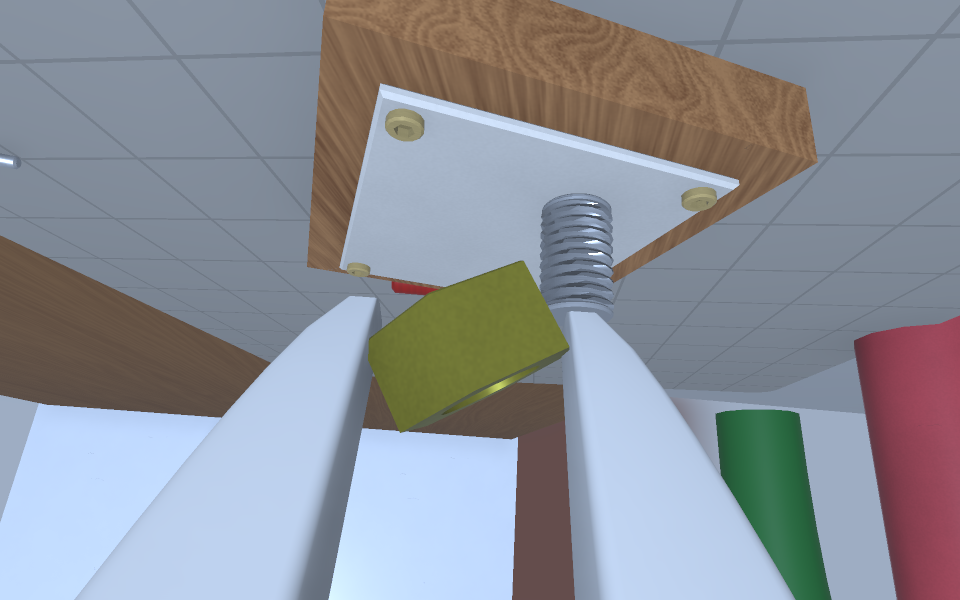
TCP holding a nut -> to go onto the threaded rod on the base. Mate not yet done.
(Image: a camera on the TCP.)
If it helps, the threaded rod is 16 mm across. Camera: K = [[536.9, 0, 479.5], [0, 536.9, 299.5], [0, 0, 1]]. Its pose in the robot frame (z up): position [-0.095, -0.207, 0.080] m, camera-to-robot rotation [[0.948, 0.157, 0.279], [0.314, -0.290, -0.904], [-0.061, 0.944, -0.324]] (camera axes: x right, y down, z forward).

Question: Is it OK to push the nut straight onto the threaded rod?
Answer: No. Tilt the nut's tail end 29° left and 7° closer to the camera, pivoting on its leading end. Move the nut 21.9 mm right and 31.3 mm farther from the camera. Then push it straight on.
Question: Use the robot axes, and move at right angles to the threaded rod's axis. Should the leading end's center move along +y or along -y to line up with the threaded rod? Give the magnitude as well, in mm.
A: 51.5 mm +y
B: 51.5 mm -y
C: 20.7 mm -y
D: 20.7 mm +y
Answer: C
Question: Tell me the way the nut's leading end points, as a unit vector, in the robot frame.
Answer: [-0.49, -0.08, -0.87]
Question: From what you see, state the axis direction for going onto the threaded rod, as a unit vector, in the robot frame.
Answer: [0.00, 0.00, -1.00]
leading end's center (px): (451, 309)
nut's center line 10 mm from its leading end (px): (480, 368)
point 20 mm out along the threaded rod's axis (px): (575, 414)
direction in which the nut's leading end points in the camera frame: [-0.44, -0.87, 0.21]
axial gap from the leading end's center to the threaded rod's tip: 9.3 mm
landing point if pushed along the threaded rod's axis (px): (456, 253)
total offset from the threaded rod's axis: 38.2 mm
